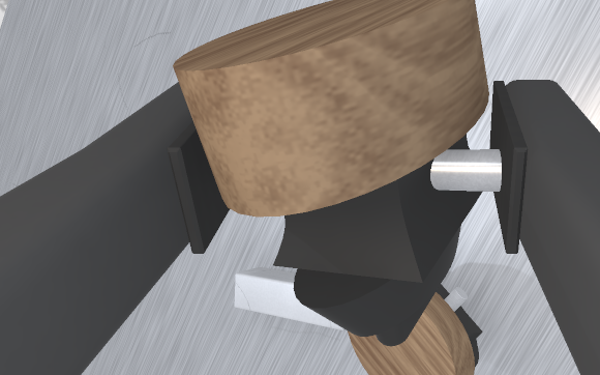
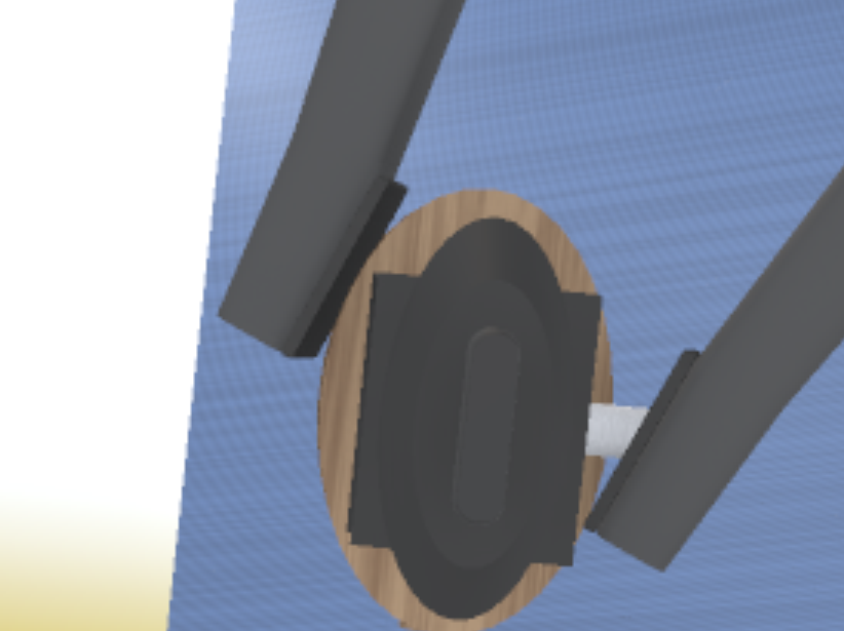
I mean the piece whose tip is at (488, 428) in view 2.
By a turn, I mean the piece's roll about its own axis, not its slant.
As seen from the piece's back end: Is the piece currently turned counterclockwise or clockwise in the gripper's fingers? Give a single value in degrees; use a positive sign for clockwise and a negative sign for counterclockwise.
24
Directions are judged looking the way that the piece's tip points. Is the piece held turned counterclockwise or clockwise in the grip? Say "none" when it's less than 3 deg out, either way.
clockwise
